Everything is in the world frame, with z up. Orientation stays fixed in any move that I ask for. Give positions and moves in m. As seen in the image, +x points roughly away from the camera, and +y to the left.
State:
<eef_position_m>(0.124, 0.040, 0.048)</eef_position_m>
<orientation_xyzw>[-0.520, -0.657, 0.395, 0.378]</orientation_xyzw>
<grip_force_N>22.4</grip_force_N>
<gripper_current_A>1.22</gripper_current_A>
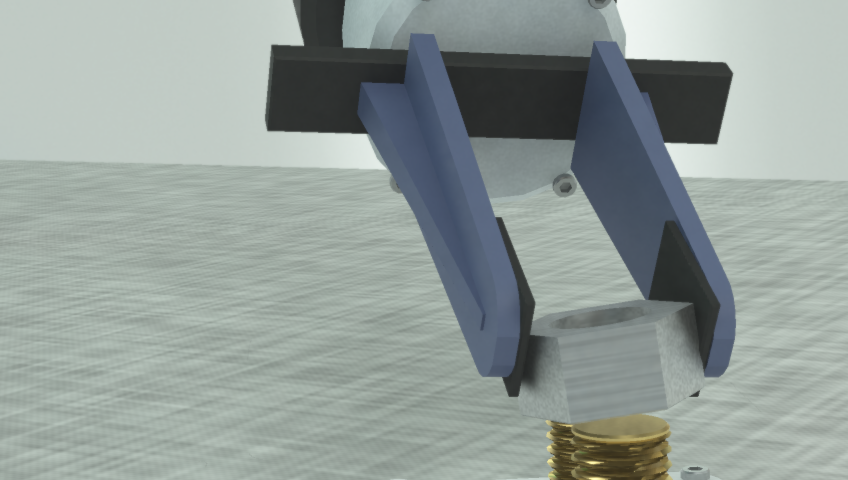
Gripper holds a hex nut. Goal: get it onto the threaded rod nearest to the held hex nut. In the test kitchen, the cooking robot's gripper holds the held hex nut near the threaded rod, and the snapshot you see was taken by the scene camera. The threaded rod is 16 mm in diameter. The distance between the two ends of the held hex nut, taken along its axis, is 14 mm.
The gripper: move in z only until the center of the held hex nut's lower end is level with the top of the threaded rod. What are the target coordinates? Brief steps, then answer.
Now at (0.124, 0.040, 0.048)
Move by (0.000, 0.000, -0.003)
x: 0.124 + 0.000 = 0.124
y: 0.040 + 0.000 = 0.040
z: 0.048 - 0.003 = 0.045
So: (0.124, 0.040, 0.045)
